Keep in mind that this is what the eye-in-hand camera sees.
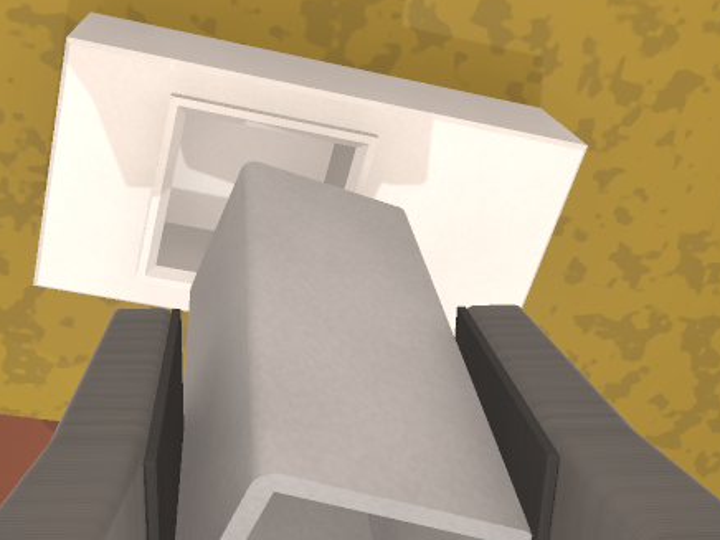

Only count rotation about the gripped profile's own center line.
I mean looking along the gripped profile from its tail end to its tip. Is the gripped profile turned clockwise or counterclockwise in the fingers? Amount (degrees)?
21° clockwise
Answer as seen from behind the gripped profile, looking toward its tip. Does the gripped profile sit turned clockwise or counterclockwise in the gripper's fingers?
Clockwise
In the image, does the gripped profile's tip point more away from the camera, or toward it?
Away
